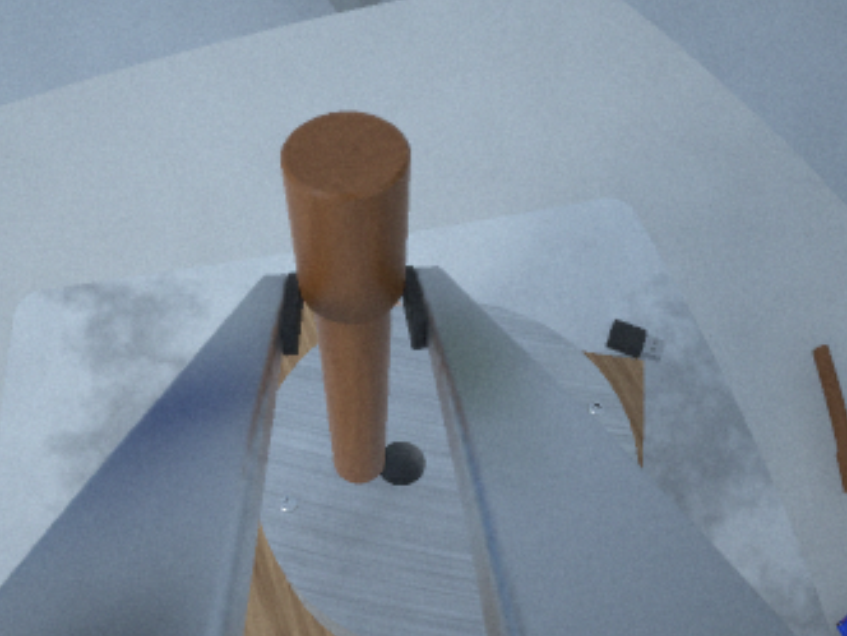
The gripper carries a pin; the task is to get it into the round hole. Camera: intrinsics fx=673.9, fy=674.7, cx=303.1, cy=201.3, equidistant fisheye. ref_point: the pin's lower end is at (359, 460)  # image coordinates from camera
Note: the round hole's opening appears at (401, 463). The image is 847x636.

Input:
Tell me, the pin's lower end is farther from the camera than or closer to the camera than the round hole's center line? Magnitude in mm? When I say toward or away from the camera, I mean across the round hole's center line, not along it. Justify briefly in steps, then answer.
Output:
Tip at (359, 460), round hole at (401, 463)
Gap along the axis ≈ 16.7 mm
Pushed straight in, it lands at (360, 485)
Its miss has a component of 23.3 px closer to the camera
Scale that way ≈ 3.86 px/mm
Offset = 23.3 / 3.86 = 6.0 mm
Final answer: Closer, 6.0 mm
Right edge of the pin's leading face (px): (384, 460)
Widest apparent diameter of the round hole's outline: 49 px
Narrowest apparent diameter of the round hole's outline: 44 px
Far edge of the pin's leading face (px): (360, 437)
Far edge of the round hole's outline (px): (401, 441)
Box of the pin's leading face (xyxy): [333, 437, 384, 483]
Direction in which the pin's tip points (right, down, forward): [0.08, 0.69, 0.72]
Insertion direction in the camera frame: [0.08, 0.69, 0.72]
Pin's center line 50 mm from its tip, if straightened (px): (354, 338)
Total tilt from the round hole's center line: 0°
